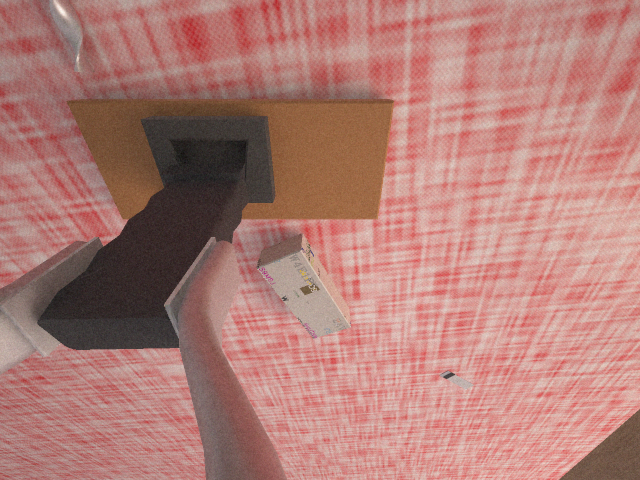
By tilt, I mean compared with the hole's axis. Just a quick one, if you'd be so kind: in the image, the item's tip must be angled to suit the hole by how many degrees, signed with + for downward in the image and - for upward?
+6°

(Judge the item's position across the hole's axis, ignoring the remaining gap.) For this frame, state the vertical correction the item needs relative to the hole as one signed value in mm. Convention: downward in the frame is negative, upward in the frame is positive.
+7 mm
